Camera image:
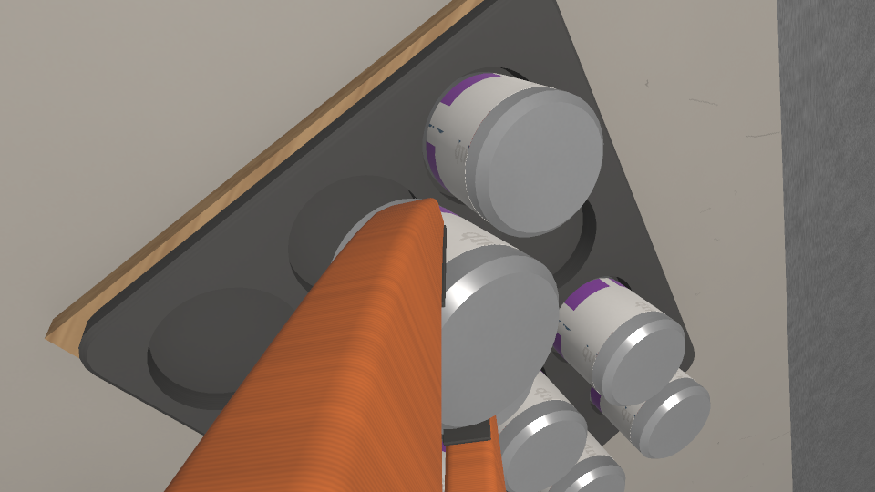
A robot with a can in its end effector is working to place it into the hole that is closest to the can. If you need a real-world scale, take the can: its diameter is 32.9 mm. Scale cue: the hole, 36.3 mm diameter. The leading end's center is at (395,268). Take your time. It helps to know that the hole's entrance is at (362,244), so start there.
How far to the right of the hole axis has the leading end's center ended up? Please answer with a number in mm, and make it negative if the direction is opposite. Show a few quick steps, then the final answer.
Leading end at (395,268), hole at (362,244)
Gap along the axis ≈ 22.2 mm
Pushed straight in, it lands at (366,228)
Its miss has a component of 5.6 px to the right
Scale that way ≈ 3.91 px/mm
Offset = 5.6 / 3.91 = 1.4 mm
=> +1.4
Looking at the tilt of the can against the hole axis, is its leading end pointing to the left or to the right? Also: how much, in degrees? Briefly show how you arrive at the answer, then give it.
Leading end at (395,268)
30 mm back along its center line: (483,341)
If it were straight, that would be at (455,351)
The difference has a component of 30.6 px to the right
At about 5.56 px/mm, that's 30.6 / 5.56 = 5.5 mm
Its back end leans asin(5.5 / 30) = 11° that way, so its leading end points to the left
=> Left, 11°
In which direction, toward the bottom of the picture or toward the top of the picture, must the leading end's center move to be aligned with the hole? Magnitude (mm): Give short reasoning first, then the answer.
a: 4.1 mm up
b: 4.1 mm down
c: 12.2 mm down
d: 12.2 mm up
Leading end at (395,268), hole at (362,244)
Gap along the axis ≈ 22.2 mm
Pushed straight in, it lands at (366,228)
Its miss has a component of 14.5 px toward the top of the picture
Scale that way ≈ 3.57 px/mm
Offset = 14.5 / 3.57 = 4.1 mm
=> b
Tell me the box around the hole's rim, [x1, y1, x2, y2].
[288, 175, 427, 305]
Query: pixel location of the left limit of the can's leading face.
(332,288)
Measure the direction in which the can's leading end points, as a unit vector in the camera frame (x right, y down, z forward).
[-0.56, -0.37, 0.74]
